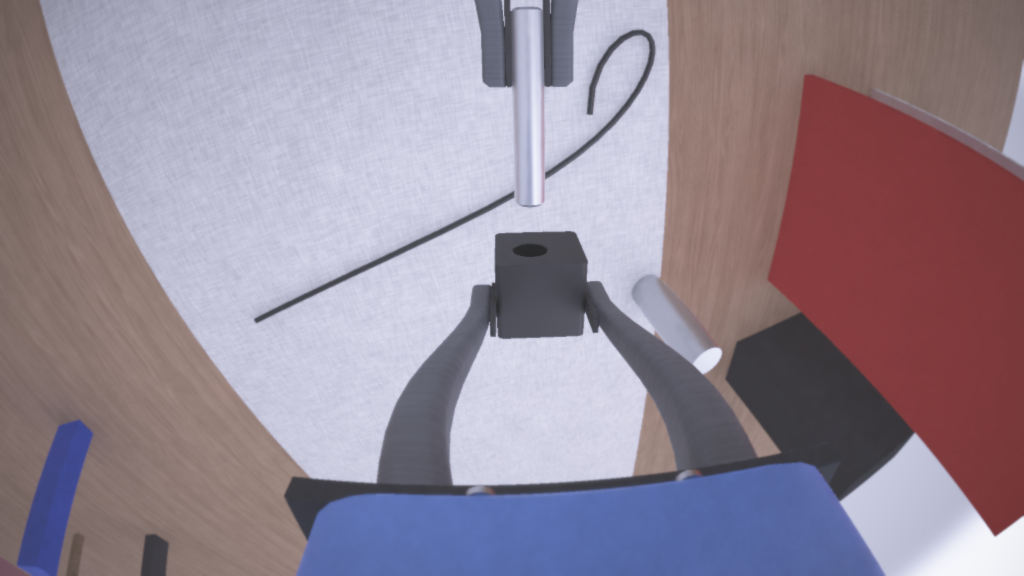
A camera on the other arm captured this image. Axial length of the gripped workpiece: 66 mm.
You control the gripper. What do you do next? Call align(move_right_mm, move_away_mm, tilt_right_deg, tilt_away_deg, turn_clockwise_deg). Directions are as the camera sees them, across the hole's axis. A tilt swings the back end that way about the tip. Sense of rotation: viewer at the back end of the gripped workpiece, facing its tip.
align(0.0, 0.0, 0, 0, 0)
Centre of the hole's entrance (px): (530, 249)
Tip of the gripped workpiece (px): (529, 203)
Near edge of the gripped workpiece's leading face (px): (529, 207)
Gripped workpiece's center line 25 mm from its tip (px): (528, 131)
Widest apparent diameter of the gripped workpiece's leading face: 24 px
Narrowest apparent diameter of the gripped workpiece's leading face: 7 px
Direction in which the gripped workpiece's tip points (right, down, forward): [0.02, 0.89, 0.46]
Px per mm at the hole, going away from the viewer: 1.1
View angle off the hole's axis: 67°
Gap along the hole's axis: 17.1 mm
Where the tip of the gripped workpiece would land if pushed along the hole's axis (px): (530, 249)
